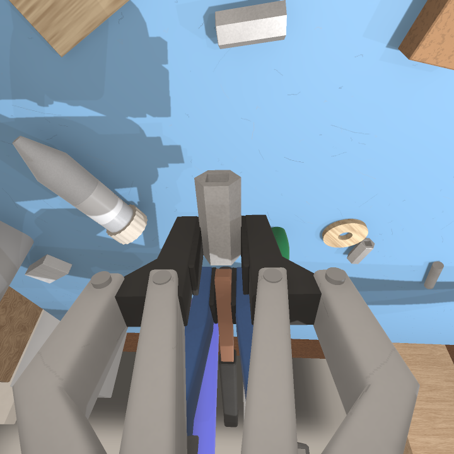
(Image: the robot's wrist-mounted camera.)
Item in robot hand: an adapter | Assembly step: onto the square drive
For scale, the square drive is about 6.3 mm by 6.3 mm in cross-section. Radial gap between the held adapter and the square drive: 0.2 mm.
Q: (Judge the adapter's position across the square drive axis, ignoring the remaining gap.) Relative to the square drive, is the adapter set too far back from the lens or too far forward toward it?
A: Too far forward toward the lens, 1.2 mm.

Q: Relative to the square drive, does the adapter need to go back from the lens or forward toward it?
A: Back from the lens, 1.2 mm.

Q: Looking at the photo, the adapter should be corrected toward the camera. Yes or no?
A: No
